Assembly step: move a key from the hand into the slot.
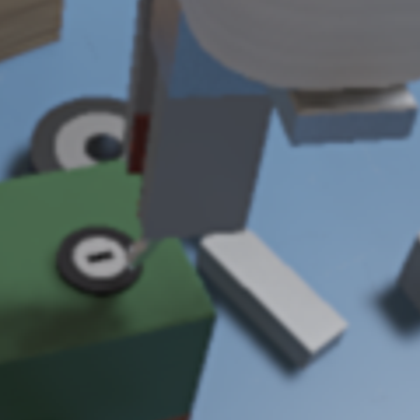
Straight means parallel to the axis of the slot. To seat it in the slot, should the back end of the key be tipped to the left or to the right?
left
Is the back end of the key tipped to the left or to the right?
right
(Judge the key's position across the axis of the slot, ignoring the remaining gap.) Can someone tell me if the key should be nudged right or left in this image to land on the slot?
It should be nudged left.
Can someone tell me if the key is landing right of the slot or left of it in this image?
It's landing right of it.
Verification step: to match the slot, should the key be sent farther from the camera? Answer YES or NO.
YES
